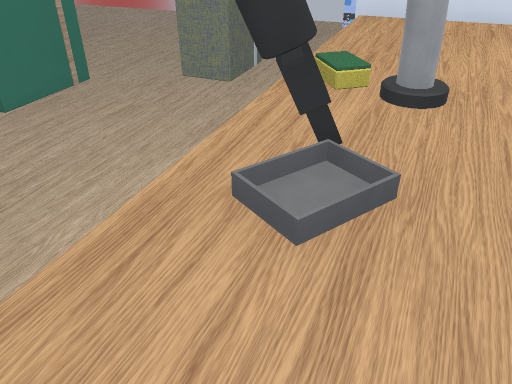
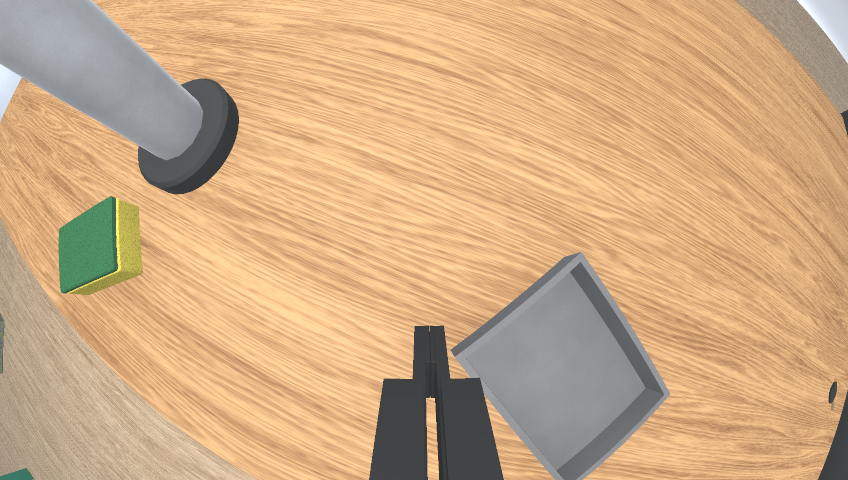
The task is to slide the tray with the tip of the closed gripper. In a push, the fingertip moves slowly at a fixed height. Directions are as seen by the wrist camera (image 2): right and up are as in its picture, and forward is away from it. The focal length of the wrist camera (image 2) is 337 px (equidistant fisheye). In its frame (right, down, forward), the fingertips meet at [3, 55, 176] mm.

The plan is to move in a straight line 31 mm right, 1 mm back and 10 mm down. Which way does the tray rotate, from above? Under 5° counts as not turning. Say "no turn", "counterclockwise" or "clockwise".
no turn

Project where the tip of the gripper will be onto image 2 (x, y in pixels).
[486, 359]
